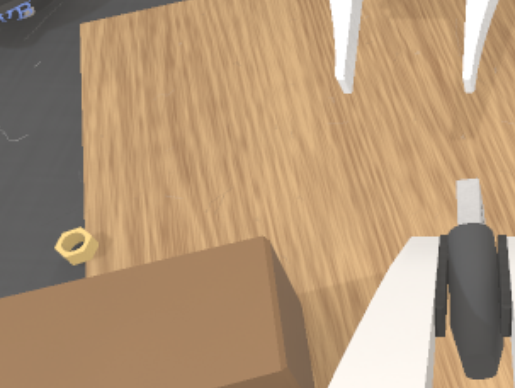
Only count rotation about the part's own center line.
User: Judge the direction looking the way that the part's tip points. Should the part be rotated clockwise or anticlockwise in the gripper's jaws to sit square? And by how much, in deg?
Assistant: Clockwise, 6.4 degrees
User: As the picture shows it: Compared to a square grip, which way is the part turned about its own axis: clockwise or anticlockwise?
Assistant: Anticlockwise
